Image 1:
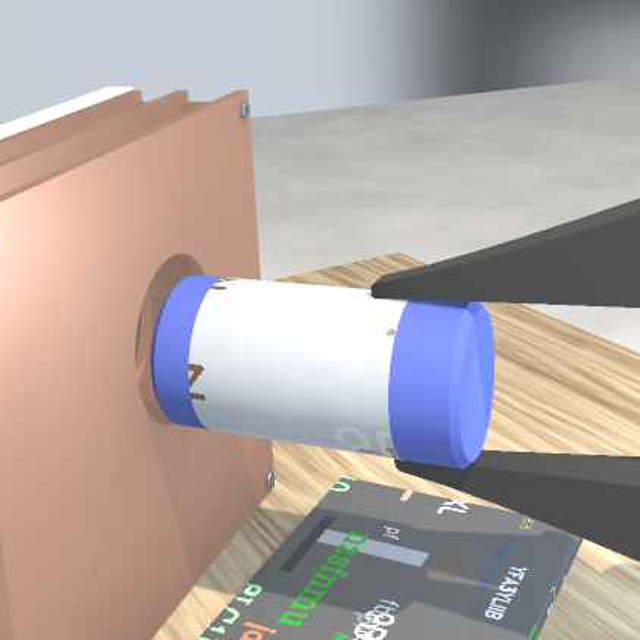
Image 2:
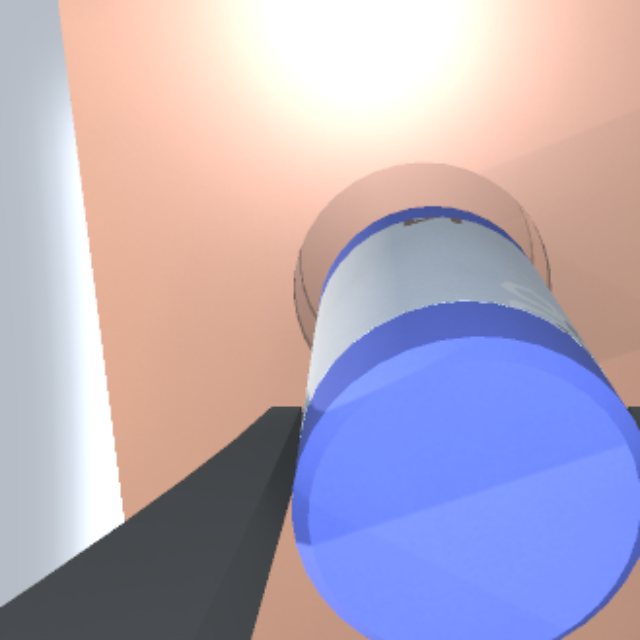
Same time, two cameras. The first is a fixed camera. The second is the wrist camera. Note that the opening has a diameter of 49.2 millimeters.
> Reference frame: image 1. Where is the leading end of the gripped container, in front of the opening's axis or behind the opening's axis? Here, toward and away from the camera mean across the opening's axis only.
In front

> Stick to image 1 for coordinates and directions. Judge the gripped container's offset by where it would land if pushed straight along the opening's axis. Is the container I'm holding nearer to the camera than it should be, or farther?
It's nearer than it should be.

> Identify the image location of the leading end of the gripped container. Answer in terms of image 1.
(182, 348)

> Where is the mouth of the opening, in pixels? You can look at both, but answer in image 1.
(176, 338)

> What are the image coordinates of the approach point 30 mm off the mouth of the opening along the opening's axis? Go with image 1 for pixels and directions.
(273, 350)

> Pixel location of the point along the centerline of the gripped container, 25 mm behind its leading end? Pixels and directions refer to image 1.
(264, 358)

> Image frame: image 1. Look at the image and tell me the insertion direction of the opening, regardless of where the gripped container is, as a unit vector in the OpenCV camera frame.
[-0.87, -0.04, 0.49]

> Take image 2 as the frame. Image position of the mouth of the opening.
(423, 292)

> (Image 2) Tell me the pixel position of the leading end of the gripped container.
(431, 315)

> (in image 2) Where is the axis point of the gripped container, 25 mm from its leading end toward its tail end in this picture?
(440, 357)

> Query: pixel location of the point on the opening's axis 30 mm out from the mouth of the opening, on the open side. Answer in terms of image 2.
(433, 340)

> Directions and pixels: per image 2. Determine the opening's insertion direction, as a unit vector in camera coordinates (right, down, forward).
[-0.07, -0.34, 0.94]

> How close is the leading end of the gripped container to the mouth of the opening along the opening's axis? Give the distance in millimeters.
3.6 mm

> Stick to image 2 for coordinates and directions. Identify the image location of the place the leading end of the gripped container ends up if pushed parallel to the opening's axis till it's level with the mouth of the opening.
(430, 310)

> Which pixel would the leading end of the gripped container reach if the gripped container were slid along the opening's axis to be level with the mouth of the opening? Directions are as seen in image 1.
(171, 347)
